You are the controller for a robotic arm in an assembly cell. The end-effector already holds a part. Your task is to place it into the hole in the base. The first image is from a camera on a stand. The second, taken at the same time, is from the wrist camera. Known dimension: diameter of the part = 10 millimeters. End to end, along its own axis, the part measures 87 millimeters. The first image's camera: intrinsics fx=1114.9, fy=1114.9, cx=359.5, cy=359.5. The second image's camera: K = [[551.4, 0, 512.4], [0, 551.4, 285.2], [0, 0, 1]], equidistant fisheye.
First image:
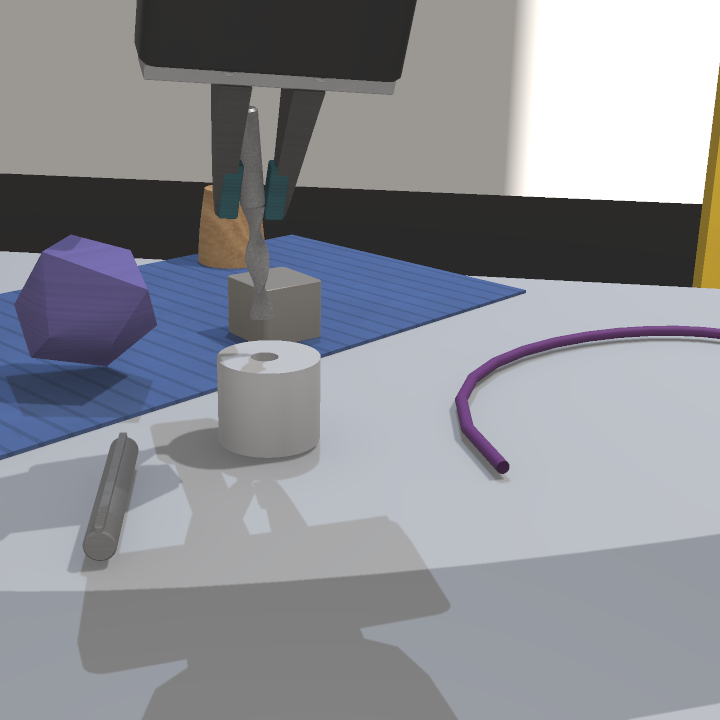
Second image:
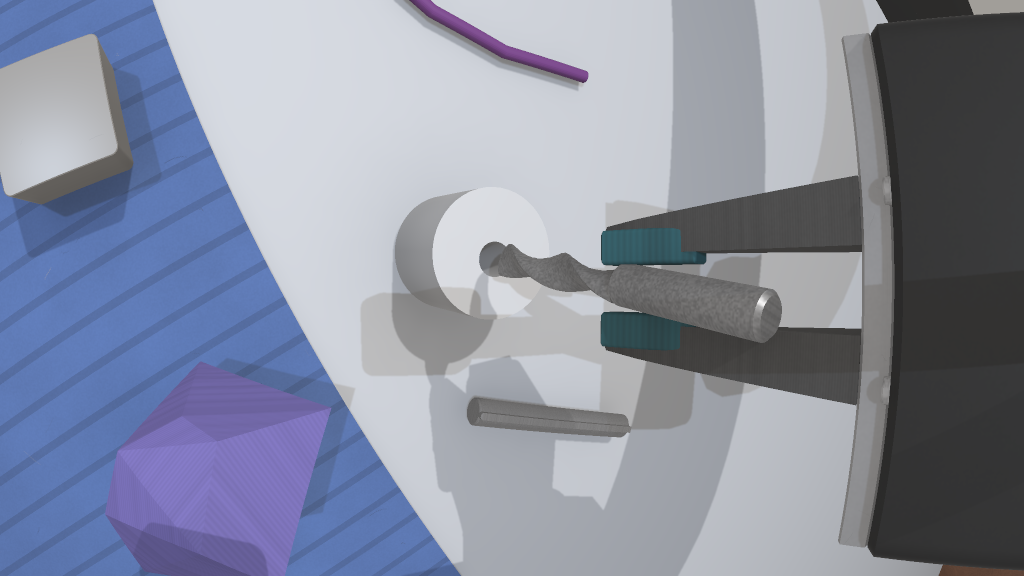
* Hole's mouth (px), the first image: (264, 356)
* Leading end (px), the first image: (262, 317)
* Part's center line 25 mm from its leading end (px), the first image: (257, 260)
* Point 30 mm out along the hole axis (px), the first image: (264, 287)
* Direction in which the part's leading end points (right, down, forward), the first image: [0.04, 0.91, 0.41]
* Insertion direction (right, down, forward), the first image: [-0.02, 0.95, 0.33]
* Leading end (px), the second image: (505, 259)
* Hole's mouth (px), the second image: (494, 259)
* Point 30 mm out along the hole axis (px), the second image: (546, 262)
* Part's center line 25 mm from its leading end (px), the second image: (558, 270)
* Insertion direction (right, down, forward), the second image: [-0.51, -0.07, 0.86]
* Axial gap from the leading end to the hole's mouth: 16 mm
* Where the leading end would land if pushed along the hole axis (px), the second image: (481, 258)
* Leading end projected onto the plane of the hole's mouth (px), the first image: (262, 353)
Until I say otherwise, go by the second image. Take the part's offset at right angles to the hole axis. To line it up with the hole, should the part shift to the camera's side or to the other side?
the other side
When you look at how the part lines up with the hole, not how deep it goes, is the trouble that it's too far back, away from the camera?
No
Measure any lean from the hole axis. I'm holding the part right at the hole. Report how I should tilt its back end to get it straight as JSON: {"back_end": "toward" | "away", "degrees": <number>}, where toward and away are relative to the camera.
{"back_end": "toward", "degrees": 4}
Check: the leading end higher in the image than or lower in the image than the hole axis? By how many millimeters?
0 mm
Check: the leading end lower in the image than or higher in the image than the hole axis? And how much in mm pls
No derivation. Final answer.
0 mm
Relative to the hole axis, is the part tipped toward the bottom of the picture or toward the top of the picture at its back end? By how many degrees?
5° down
